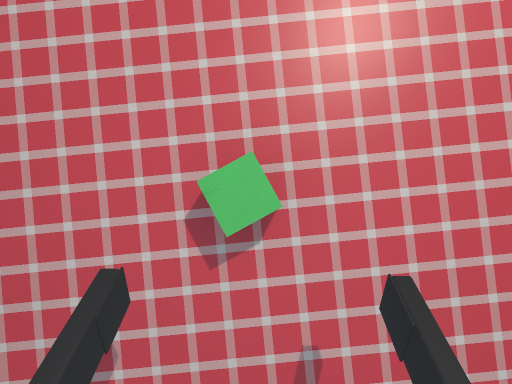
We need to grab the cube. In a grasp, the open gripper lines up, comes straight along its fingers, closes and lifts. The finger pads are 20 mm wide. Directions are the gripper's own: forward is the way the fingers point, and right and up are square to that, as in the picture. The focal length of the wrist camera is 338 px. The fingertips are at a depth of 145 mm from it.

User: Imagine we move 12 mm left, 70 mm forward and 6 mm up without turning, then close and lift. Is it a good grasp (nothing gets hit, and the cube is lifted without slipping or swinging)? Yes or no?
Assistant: Yes

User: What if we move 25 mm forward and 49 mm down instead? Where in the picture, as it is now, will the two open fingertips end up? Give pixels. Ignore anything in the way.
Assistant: [156, 318] and [351, 323]

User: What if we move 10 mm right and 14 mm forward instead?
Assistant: [159, 263] and [395, 269]

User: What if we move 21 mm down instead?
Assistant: [134, 318] and [374, 324]

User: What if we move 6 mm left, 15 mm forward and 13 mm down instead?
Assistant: [129, 282] and [355, 288]
